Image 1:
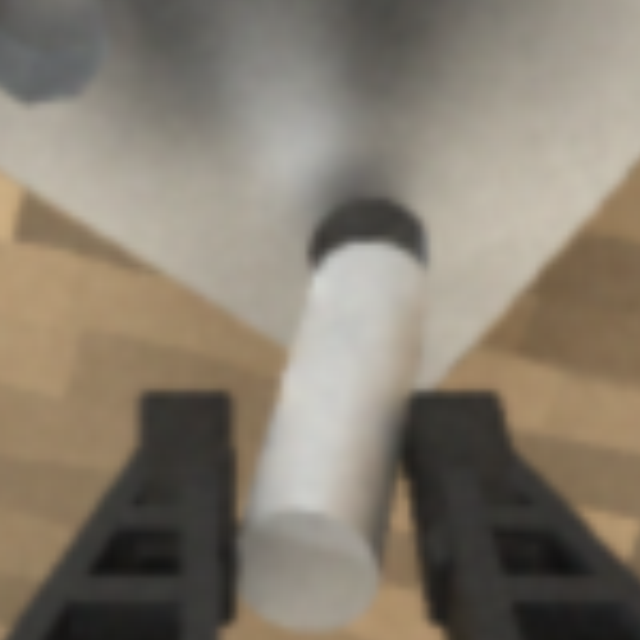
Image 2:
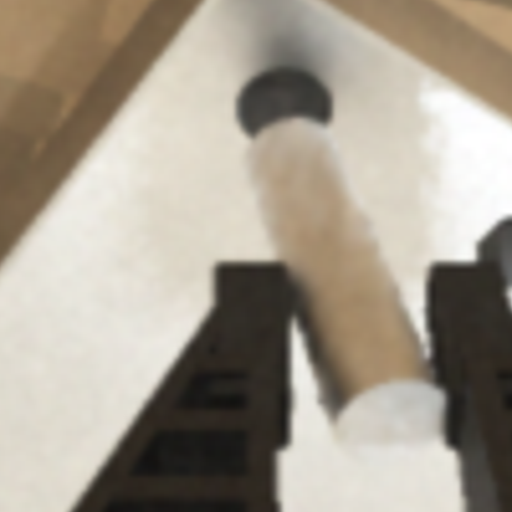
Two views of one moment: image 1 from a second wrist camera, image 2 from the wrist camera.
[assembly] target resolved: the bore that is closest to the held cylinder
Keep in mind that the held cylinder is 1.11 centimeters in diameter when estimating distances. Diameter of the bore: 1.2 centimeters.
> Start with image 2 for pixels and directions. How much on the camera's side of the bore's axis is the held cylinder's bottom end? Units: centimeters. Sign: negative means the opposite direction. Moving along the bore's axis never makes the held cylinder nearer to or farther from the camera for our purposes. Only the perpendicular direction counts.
-0.05
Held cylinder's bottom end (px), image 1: [371, 295]
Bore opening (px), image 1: [369, 252]
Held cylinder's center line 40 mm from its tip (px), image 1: [310, 546]
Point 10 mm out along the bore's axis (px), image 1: [378, 301]
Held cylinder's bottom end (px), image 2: [290, 158]
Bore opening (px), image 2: [284, 109]
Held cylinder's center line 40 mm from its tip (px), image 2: [382, 399]
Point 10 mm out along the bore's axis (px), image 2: [285, 157]
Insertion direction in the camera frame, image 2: [0.00, -0.64, 0.77]
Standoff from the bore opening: 0.96 cm
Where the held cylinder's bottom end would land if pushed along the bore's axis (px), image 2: [289, 112]
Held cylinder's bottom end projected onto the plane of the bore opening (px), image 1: [363, 248]
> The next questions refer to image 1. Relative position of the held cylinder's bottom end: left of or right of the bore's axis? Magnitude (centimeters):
Left, 0.05 cm
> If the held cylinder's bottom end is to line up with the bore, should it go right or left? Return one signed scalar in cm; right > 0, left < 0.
0.05
